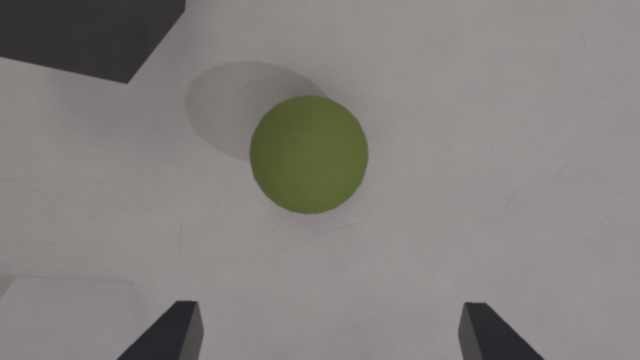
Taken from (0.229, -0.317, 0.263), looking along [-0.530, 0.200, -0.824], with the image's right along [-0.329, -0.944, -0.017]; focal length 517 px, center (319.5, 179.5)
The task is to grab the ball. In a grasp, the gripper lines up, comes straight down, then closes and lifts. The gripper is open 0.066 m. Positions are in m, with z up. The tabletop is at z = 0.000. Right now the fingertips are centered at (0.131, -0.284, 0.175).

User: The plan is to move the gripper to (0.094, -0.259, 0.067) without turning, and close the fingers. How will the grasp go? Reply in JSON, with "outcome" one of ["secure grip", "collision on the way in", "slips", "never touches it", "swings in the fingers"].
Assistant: {"outcome": "never touches it"}

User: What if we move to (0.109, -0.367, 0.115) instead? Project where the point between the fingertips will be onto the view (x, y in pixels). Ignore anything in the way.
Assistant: (584, 168)

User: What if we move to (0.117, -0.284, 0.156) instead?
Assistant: (345, 297)

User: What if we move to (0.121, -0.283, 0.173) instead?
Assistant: (337, 335)

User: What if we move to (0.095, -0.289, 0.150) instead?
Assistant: (381, 325)

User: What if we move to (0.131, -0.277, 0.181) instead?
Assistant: (303, 341)

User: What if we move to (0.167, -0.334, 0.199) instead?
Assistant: (557, 229)
